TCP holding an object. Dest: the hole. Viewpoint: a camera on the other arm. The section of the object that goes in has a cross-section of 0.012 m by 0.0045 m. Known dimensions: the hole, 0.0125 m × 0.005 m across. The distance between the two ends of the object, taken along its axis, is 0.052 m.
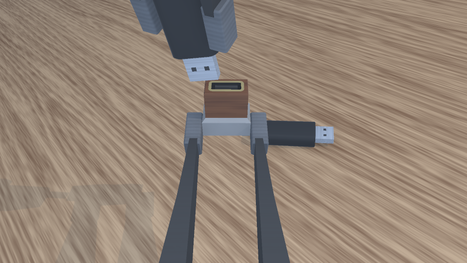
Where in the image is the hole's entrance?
[226, 86]
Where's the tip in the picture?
[205, 77]
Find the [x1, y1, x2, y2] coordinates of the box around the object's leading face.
[190, 73, 220, 82]
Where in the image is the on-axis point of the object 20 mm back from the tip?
[191, 31]
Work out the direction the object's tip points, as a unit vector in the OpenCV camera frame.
[0.19, 0.71, 0.67]
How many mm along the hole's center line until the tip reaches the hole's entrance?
5.4 mm
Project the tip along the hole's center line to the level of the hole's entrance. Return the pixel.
[206, 88]
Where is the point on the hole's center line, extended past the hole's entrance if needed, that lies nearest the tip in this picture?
[226, 75]
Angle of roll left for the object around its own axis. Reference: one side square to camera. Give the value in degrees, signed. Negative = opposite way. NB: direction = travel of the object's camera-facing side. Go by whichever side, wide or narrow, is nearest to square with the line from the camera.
22.1
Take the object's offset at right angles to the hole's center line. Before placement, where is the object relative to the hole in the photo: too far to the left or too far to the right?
It's too far to the left.
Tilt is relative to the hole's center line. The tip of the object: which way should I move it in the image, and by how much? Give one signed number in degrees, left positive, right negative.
11.2°
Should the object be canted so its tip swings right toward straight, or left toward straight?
Left
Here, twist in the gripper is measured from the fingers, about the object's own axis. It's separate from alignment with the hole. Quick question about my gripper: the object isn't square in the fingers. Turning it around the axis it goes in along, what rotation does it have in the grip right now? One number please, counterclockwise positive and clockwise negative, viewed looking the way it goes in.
17.3°
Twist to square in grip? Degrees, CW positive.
+17.3°
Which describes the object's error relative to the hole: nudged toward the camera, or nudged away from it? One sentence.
It's nudged toward the camera.
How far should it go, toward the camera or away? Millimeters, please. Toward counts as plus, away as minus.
-1.5 mm
